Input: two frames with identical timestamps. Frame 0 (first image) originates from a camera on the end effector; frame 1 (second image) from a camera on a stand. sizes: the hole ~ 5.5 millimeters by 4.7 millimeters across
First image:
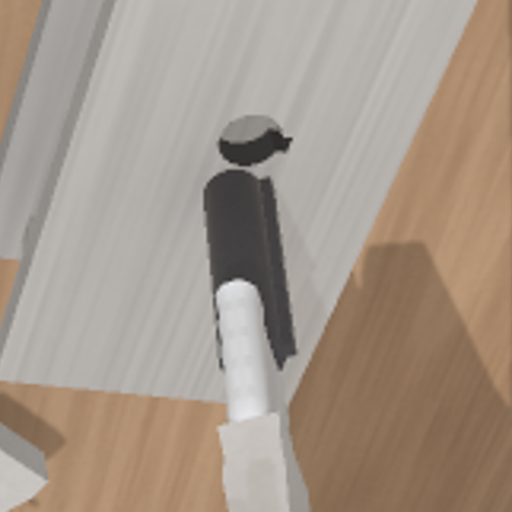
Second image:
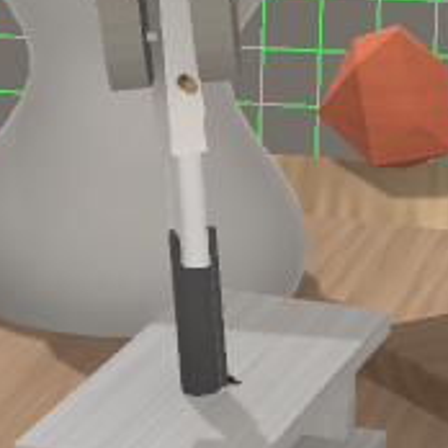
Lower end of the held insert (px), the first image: (233, 192)
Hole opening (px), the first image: (250, 140)
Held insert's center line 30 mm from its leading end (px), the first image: (266, 485)
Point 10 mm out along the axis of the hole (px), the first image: (276, 229)
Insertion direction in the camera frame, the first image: [-0.08, -0.71, 0.70]
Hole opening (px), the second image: (214, 379)
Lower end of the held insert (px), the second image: (201, 389)
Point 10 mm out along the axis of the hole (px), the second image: (216, 294)
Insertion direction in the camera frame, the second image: [-0.03, 0.99, 0.15]
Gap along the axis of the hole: 0 mm
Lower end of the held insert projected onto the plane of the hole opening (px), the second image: (201, 392)
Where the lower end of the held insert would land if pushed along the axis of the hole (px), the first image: (232, 188)

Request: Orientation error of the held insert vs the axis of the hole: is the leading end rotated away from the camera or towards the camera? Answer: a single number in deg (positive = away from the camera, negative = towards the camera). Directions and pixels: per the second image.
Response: -1.8

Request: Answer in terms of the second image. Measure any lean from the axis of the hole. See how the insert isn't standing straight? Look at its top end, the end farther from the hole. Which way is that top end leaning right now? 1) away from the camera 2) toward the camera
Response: 1

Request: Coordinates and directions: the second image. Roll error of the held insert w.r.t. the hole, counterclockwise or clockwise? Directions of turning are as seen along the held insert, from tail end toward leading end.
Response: Counterclockwise

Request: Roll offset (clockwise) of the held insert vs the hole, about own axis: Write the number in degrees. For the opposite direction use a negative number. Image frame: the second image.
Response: -32.8

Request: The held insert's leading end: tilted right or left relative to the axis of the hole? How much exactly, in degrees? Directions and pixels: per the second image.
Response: Right, 6.2 deg

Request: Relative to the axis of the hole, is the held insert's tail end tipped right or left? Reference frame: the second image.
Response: Left

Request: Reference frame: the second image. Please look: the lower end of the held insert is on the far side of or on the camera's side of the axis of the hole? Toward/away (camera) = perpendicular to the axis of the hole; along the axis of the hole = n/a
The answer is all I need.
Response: Camera's side

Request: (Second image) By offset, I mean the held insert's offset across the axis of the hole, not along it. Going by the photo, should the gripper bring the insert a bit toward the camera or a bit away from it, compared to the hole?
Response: A bit away from the camera, 4 mm.

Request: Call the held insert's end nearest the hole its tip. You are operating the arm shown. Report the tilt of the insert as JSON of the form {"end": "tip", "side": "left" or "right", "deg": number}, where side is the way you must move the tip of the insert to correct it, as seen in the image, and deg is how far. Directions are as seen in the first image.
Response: {"end": "tip", "side": "left", "deg": 5.7}

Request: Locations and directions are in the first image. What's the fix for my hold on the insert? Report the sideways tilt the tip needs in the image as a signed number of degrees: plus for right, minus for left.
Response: -5.7°
